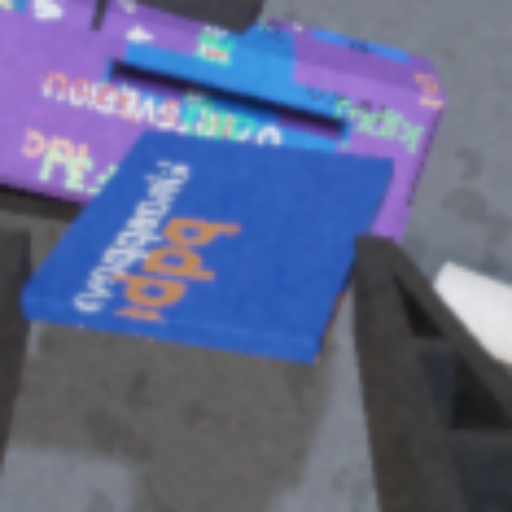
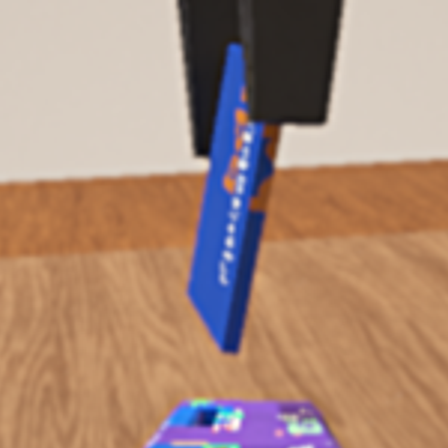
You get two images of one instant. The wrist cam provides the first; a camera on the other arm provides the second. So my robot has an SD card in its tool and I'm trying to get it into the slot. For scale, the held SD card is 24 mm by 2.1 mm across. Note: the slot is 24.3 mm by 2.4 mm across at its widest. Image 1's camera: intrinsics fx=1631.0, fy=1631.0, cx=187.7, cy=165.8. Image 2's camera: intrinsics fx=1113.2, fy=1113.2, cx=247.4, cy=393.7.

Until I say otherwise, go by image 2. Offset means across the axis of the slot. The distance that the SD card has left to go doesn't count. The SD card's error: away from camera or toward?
Away from the camera.

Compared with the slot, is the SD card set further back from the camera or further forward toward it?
Further back

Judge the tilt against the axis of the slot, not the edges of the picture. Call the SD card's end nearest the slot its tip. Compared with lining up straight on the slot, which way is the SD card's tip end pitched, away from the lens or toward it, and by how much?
Away from the lens, 14.3°

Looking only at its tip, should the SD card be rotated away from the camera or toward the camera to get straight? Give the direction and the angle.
Toward the camera, 14.3°

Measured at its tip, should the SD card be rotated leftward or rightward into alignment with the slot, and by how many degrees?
Rightward, 9.5°
